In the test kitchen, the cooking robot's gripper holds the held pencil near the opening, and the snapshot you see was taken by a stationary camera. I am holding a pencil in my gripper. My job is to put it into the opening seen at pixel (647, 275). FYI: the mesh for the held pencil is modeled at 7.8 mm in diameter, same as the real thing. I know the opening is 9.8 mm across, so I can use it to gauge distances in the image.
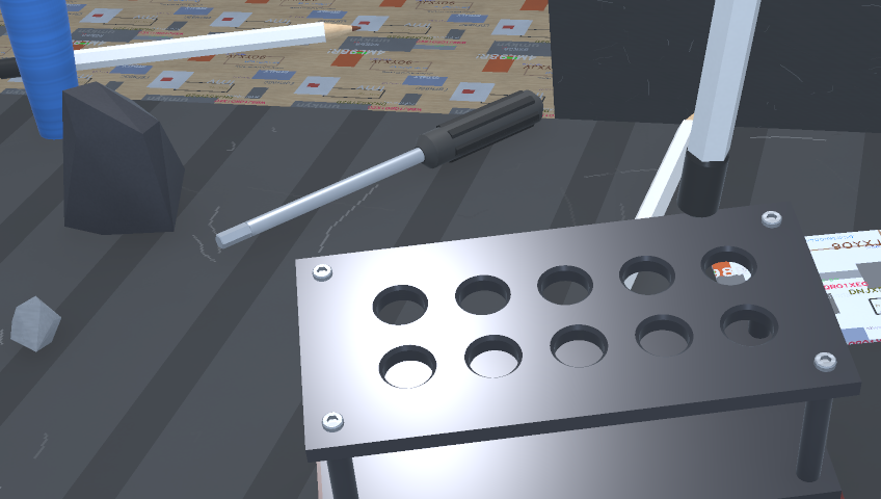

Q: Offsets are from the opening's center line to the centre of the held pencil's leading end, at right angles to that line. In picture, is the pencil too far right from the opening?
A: Yes
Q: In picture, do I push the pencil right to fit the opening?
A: No
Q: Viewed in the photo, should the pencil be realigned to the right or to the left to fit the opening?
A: Left
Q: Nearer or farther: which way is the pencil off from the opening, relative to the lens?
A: Nearer
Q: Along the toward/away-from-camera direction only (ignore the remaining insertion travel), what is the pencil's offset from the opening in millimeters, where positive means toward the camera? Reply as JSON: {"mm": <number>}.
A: {"mm": 10.6}
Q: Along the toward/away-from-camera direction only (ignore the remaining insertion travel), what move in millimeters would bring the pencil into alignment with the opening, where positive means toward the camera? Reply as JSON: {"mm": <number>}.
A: {"mm": -10.6}
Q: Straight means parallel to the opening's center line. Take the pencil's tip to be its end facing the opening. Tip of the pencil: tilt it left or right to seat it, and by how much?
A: Right by 6°
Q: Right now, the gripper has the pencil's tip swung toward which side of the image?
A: Left
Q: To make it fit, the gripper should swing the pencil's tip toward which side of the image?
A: Right
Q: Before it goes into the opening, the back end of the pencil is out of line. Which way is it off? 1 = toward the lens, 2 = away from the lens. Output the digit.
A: 2
